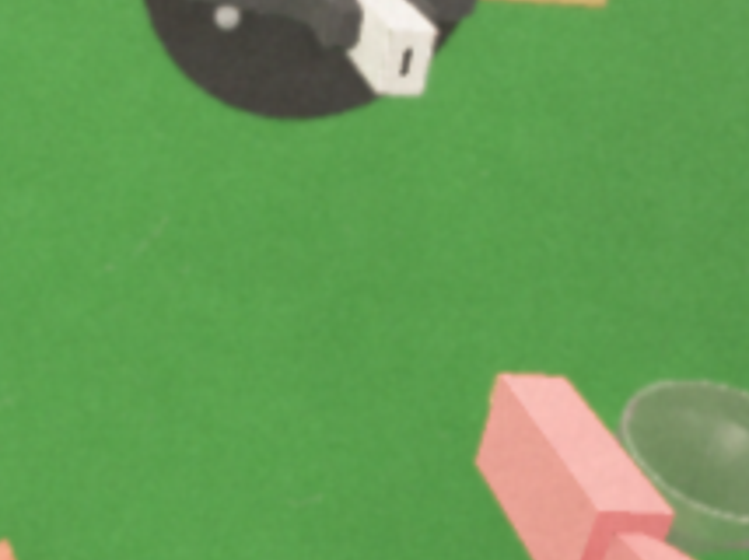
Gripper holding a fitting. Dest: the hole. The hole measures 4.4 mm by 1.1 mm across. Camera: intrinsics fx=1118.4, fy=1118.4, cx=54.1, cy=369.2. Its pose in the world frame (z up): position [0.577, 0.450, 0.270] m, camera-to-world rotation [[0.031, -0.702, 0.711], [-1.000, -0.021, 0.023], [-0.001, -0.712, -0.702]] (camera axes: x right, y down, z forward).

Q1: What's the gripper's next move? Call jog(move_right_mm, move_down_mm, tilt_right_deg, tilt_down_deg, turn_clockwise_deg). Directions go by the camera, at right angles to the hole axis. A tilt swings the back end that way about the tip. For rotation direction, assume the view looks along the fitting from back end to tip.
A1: jog(1.9, -19.8, -1, 2, 0)

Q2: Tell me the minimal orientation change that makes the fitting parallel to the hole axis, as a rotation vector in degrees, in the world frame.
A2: [0, -2, -1]

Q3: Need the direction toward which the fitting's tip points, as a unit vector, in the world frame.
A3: [0.96, 0.02, -0.28]

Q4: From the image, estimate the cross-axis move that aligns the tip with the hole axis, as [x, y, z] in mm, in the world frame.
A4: [4.8, -1.8, 19.3]

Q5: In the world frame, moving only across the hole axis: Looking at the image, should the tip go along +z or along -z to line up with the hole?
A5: +z

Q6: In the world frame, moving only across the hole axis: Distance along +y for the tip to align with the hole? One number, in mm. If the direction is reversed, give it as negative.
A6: -1.8

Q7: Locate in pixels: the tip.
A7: (496, 388)

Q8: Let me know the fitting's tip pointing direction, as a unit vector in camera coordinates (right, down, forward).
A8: [0.00, -0.48, 0.88]

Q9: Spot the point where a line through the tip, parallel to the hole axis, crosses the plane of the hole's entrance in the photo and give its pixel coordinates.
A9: (375, 182)
